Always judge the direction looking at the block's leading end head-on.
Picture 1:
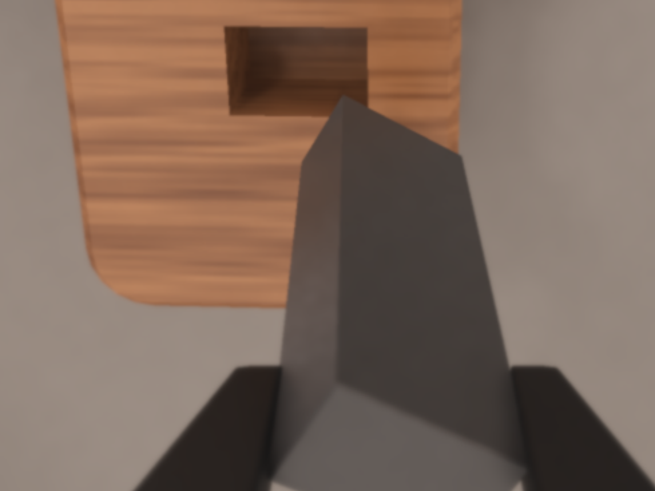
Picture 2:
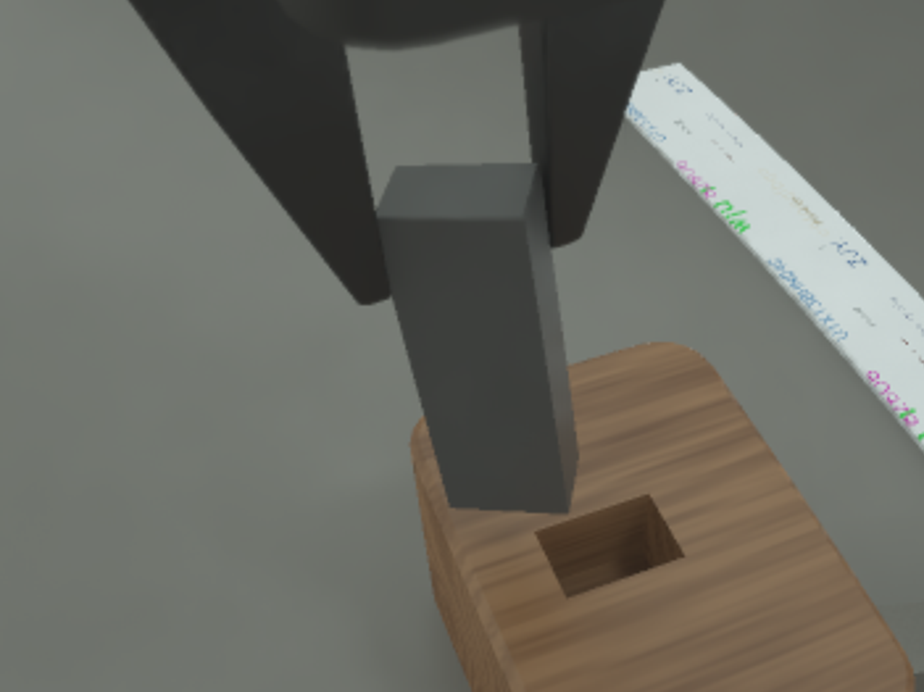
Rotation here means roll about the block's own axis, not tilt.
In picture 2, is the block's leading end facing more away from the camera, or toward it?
Away
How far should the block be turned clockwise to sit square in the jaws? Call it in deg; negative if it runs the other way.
31
